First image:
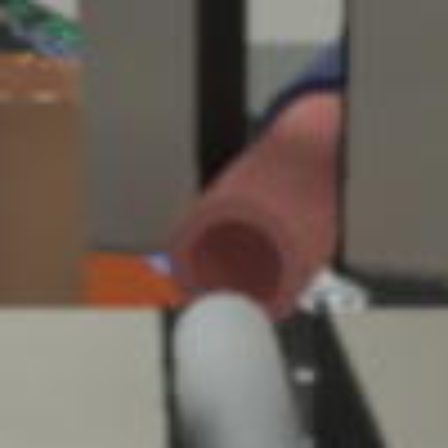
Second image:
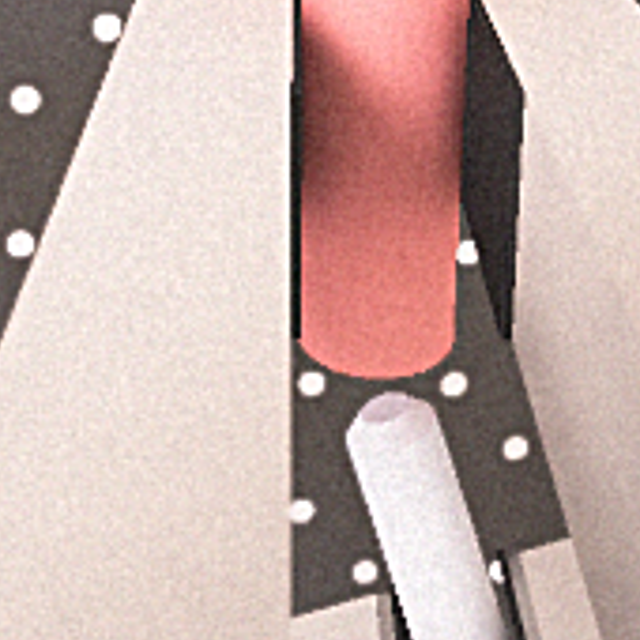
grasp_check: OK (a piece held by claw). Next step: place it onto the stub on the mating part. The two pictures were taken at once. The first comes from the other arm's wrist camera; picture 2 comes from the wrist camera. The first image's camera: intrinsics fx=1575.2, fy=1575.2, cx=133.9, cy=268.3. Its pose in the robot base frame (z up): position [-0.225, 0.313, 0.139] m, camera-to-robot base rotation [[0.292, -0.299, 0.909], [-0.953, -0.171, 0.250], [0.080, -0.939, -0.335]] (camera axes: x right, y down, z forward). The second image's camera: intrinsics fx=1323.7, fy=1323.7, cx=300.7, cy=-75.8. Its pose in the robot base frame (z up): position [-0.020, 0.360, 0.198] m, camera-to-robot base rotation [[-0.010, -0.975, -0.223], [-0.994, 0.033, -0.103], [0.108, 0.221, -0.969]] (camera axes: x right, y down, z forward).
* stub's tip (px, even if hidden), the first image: (223,335)
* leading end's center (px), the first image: (235,266)
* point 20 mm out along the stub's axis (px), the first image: (212,279)
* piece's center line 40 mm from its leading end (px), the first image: (319,163)
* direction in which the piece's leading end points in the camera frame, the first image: [-0.31, 0.31, -0.90]
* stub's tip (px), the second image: (384,408)
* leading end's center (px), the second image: (375,336)
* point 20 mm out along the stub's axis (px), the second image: (322,219)
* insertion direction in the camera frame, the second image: [0.30, 0.94, 0.16]
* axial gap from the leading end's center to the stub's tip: 9 mm
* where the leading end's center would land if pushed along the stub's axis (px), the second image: (404,426)
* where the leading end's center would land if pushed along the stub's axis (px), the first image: (241,292)

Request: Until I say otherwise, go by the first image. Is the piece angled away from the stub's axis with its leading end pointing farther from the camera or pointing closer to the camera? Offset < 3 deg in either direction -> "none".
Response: none

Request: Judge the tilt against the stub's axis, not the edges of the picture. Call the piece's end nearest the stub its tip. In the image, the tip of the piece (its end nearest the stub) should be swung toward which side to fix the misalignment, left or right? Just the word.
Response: right

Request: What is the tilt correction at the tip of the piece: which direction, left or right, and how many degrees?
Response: Right, 19°

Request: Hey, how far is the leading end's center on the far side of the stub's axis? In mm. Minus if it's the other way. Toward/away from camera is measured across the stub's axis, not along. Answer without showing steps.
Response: -4

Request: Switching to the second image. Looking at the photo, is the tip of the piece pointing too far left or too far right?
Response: It's pointing too far left.

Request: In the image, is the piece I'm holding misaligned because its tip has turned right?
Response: No
